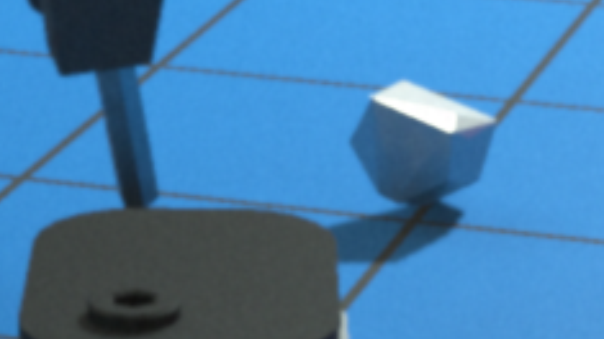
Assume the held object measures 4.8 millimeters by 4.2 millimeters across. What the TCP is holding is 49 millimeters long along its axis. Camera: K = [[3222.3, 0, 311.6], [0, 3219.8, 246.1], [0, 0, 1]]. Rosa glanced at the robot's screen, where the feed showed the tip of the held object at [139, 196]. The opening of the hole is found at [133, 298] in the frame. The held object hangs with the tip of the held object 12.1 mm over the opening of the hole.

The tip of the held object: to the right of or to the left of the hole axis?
Right
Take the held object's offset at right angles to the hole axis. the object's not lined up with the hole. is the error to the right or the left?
to the right
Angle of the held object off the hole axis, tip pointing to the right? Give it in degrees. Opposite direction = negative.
7
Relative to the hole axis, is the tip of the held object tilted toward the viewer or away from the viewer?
Away
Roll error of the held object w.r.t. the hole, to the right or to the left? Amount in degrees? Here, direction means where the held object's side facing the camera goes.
Hard to tell from this view: somewhere between 6 deg right and 35 deg right. I'd look again from closer, or from another side.
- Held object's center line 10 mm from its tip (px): [127, 134]
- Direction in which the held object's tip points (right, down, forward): [0.09, 0.67, 0.74]
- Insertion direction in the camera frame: [-0.01, 0.94, 0.34]
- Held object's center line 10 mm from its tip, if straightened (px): [138, 111]
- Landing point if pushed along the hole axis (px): [140, 298]
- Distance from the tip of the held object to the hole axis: 0.8 mm
